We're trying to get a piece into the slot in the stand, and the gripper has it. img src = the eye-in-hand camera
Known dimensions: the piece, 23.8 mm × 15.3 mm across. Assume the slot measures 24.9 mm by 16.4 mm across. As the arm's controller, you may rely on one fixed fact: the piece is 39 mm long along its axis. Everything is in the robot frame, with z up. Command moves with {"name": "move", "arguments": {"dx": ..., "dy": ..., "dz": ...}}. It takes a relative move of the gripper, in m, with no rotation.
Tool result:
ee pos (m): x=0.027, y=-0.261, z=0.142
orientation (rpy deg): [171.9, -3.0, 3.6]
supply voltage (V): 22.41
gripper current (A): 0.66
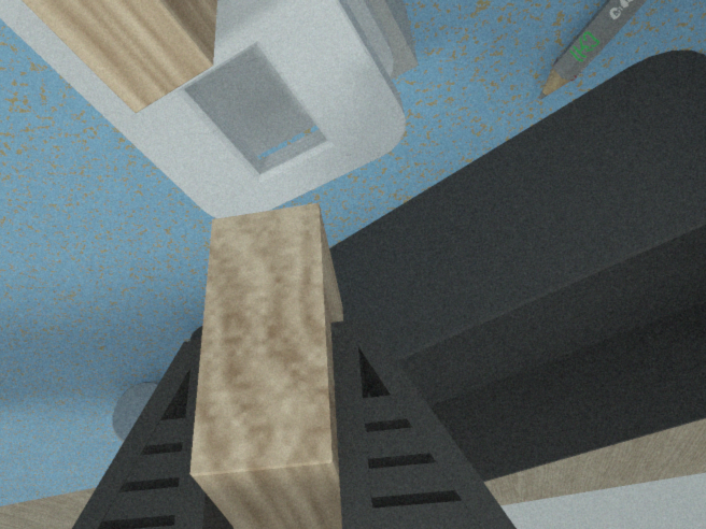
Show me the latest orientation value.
[171.9, -3.0, 3.6]

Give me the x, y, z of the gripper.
x=0.027, y=-0.261, z=0.142

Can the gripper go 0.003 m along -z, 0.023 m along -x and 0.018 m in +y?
{"name": "move", "arguments": {"dx": -0.023, "dy": 0.018, "dz": -0.003}}
